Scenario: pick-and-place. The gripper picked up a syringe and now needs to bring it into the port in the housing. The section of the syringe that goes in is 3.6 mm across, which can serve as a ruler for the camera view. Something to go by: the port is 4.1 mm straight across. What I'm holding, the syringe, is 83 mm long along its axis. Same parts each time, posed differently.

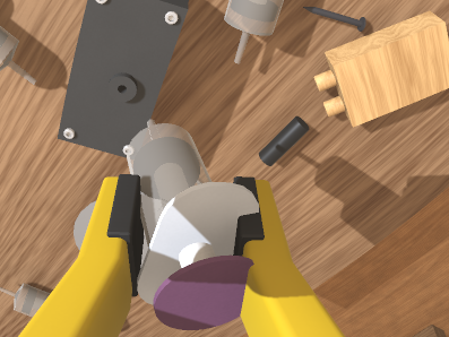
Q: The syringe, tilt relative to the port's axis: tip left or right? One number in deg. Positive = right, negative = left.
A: -14.3

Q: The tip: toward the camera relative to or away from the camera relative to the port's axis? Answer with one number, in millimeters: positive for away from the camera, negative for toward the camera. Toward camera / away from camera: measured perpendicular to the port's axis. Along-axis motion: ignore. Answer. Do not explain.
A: -4.7

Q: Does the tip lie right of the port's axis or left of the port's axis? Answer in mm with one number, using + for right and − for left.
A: 14.5

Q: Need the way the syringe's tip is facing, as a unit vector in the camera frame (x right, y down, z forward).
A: [-0.26, -0.54, 0.80]

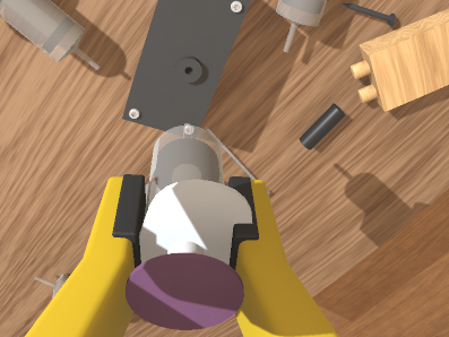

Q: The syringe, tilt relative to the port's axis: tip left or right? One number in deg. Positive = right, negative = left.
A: 0.0

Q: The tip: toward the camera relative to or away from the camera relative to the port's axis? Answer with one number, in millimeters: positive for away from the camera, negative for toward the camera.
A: 1.2

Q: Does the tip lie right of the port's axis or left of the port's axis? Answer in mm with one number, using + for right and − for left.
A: 0.1

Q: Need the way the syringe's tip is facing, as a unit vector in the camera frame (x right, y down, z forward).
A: [0.00, -0.51, 0.86]

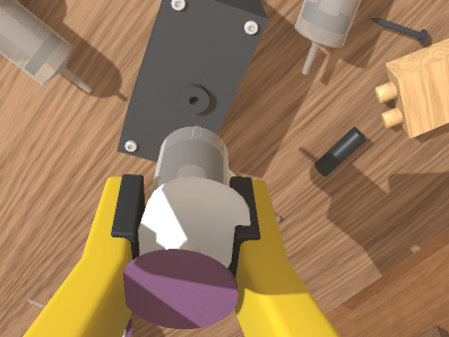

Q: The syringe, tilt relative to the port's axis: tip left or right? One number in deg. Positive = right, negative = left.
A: 3.5

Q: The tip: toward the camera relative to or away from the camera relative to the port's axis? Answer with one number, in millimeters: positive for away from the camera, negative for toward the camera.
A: 2.5

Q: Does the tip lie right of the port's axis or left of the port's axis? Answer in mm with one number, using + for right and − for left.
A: 1.2

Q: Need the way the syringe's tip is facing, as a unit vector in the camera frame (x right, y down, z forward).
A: [0.06, -0.49, 0.87]

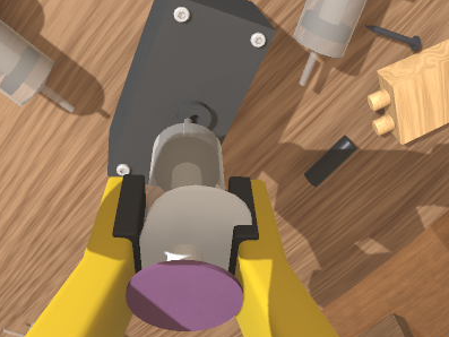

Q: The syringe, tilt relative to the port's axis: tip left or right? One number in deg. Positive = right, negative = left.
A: 7.3

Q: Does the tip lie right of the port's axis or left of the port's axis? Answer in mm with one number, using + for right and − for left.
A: -2.8

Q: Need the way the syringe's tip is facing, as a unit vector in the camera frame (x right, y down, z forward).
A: [0.00, -0.55, 0.84]

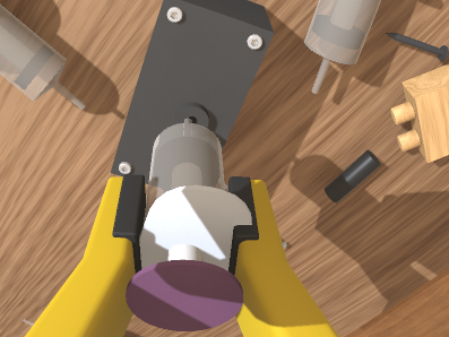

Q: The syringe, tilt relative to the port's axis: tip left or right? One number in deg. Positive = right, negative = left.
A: -2.4

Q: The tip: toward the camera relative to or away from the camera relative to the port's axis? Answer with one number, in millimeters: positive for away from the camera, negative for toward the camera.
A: 0.2

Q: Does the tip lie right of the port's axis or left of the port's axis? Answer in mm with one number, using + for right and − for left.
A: -1.6

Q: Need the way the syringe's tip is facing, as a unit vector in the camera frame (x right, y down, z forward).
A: [0.00, -0.55, 0.84]

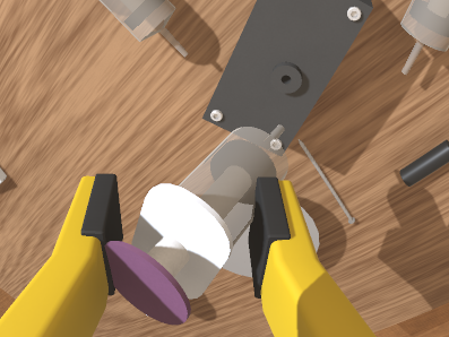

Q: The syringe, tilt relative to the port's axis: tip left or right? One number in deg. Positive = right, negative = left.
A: 17.0

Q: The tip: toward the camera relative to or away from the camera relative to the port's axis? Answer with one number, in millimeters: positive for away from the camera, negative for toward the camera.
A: 7.5

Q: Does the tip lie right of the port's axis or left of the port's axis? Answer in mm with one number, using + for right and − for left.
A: 2.4

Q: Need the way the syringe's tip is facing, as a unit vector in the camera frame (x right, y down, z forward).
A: [0.55, -0.50, 0.67]

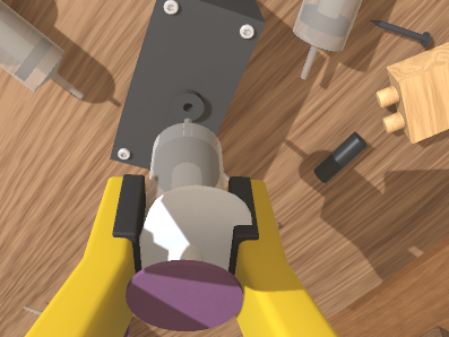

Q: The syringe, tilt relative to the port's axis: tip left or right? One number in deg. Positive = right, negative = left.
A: 0.0

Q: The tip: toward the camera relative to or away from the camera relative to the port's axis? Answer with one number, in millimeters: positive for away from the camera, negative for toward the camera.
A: 0.0

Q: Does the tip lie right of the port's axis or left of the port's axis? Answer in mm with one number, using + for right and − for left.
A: 0.0

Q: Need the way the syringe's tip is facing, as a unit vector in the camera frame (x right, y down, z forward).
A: [0.00, -0.55, 0.84]

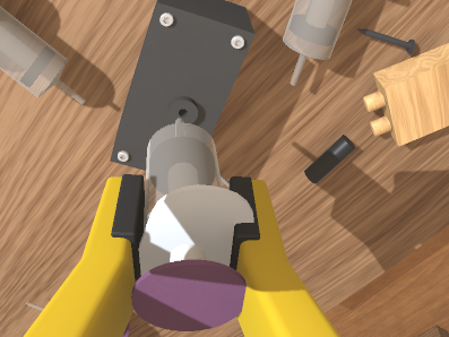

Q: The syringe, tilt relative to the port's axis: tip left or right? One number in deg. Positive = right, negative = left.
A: -3.2

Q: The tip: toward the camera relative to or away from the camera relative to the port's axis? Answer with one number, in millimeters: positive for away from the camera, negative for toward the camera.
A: -8.2

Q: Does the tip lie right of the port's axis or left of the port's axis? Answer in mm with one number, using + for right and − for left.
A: -1.3

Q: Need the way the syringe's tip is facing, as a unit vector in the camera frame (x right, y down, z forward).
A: [-0.06, -0.55, 0.84]
